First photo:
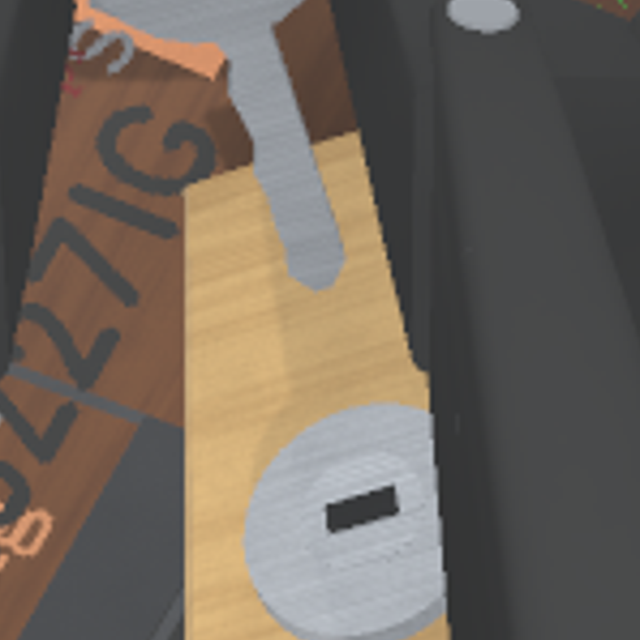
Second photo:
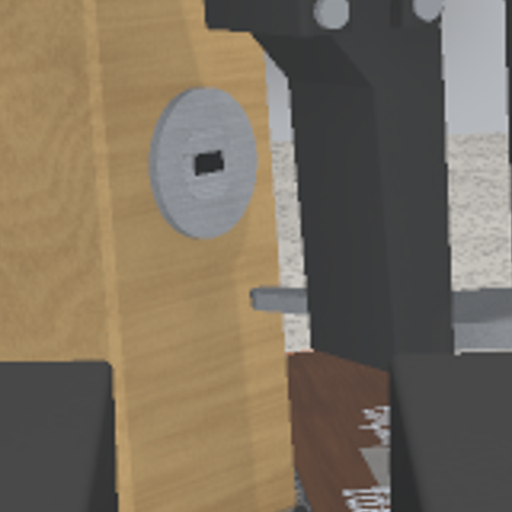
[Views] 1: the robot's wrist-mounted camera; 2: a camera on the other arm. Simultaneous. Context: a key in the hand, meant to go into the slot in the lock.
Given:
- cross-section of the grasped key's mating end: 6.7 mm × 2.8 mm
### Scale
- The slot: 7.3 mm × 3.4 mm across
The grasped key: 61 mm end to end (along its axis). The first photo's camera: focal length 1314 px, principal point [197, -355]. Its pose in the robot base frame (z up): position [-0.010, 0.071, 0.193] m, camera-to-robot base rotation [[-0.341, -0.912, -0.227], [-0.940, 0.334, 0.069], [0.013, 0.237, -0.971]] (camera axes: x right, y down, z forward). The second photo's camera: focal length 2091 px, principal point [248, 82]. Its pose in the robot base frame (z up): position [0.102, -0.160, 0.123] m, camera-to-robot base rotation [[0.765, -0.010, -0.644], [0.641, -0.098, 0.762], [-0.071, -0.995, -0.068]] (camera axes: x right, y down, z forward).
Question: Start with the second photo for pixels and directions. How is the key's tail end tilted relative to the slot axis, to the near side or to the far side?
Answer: Near side
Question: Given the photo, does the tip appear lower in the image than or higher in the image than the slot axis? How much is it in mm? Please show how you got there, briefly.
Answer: Tip at [254, 296], slot at [208, 162]
Gap along the axis ≈ 8.9 mm
Pushed straight in, it lands at [213, 293]
Its miss has a component of 130.5 px toward the bottom of the picture
Scale that way ≈ 6.15 px/mm
Offset = 130.5 / 6.15 = 21.2 mm
=> Lower, 21.2 mm
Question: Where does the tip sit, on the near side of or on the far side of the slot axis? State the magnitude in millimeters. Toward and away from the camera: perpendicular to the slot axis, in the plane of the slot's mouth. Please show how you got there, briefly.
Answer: The second photo: tip at [254, 296], slot at [208, 162]
The first photo: tip at [322, 280], slot at [361, 509]
Let g be the gap along the axis, d the offset away from the second photo's camera, and s the offset downward in the second photo
s ≈ 21.2 mm
In the second photo it looks 7.8 mm out along the axis: 0.75 g + 0.66 d - 0.03 s = 7.8
In the first photo it looks 5.7 mm across the axis (right is positive): -0.92 d + 0.38 s = 5.7
Solving: g = 9.0 mm, d = 2.6 mm
=> Far side, 2.6 mm
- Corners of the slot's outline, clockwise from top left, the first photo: [324, 505], [394, 484], [400, 514], [328, 535]
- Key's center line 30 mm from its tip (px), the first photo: [246, 53]
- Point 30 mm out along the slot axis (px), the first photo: [261, 265]
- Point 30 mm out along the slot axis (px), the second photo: [355, 165]
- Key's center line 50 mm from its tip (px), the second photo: [508, 318]
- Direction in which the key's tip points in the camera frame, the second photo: [-0.73, 0.01, 0.68]
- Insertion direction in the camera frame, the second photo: [-0.76, 0.01, 0.64]
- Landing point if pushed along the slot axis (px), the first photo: [347, 342]
